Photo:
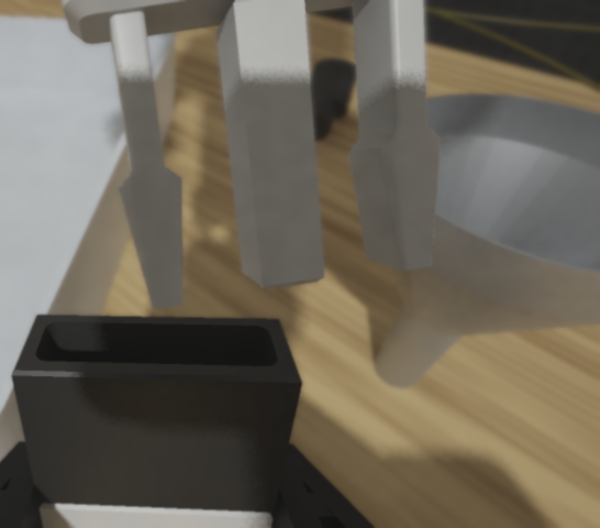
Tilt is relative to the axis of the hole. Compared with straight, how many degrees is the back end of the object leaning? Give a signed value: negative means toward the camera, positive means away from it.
+18°
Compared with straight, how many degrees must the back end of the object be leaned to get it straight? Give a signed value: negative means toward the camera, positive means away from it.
-18°
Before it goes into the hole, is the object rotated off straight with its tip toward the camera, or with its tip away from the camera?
It's rotated with its tip toward the camera.
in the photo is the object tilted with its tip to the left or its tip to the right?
right
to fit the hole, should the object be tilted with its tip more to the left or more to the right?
left
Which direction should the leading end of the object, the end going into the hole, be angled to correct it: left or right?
left
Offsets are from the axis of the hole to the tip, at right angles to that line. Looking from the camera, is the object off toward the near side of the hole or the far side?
Near side
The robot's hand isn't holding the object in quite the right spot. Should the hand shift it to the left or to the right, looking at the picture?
It should shift it to the left.
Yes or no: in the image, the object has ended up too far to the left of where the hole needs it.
No
